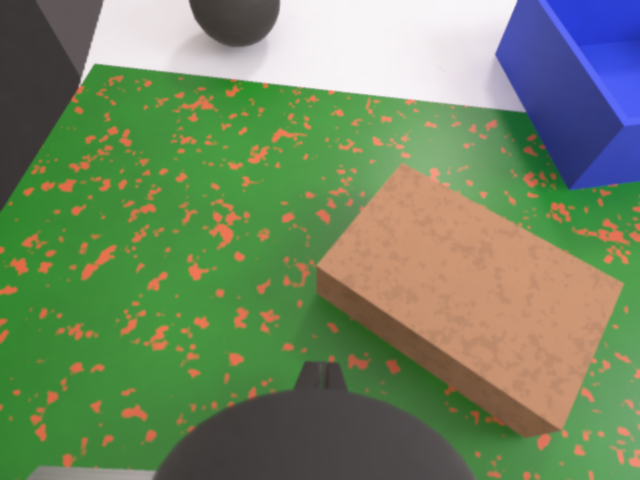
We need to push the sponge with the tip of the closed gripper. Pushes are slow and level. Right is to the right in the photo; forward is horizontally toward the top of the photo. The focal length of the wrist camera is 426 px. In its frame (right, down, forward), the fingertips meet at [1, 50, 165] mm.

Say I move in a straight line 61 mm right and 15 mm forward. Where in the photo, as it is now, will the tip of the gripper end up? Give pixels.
[470, 331]

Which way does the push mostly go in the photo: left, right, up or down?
right

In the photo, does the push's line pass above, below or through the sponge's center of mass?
Below it

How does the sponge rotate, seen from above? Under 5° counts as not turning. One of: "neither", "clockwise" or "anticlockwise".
anticlockwise

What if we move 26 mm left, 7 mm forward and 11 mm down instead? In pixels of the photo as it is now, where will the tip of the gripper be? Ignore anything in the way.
[258, 359]

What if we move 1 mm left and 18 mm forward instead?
[318, 324]
